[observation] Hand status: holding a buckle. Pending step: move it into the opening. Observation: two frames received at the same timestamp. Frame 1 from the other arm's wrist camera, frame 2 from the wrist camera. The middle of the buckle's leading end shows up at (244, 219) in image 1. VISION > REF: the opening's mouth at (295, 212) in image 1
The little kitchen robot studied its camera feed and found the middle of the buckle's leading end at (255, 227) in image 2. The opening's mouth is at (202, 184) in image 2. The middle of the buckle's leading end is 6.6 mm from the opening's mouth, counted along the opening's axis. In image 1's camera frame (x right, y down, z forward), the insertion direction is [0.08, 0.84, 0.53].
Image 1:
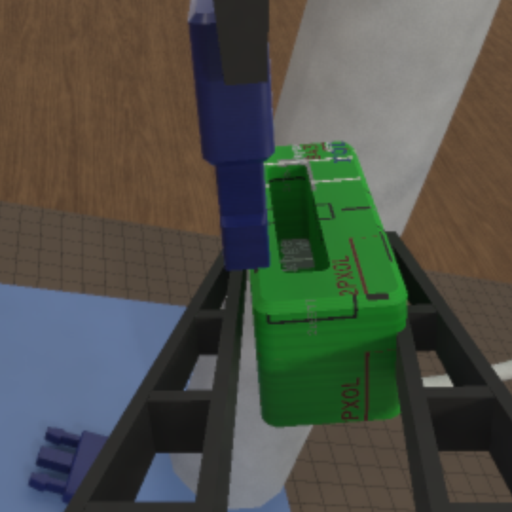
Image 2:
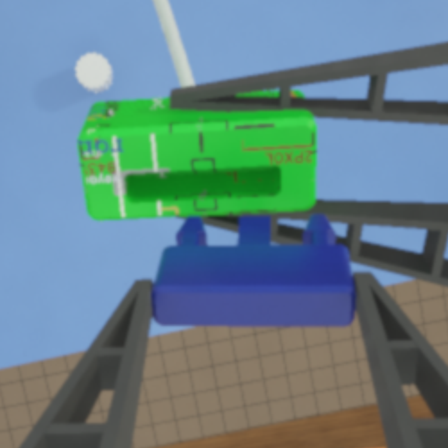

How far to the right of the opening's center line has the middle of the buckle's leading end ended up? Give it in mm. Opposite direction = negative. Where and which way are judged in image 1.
-8.6
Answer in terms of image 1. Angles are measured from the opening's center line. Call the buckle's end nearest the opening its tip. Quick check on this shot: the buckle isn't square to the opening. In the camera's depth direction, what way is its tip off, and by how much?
Toward the camera, 4°
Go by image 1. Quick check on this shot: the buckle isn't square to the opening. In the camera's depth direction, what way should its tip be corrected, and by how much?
Away from the camera, 4°
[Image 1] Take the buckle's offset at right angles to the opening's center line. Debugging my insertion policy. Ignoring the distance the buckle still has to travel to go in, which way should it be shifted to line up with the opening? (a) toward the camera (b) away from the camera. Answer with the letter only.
b
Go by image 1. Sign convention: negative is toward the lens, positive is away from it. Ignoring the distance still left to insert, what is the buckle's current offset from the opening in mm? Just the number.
-12.6
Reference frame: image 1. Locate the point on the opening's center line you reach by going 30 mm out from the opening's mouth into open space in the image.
(288, 48)
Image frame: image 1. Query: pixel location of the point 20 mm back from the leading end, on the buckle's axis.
(234, 99)
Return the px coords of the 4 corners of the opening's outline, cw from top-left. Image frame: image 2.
(123, 173), (281, 164), (281, 195), (126, 203)
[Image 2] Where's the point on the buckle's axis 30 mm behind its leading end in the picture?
(252, 291)
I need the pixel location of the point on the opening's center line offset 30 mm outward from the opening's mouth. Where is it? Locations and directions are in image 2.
(202, 240)
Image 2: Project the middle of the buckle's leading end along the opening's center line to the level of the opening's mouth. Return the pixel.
(253, 216)
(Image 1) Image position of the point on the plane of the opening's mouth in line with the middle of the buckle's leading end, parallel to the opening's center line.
(247, 253)
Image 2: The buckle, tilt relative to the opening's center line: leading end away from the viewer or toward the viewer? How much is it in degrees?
0°
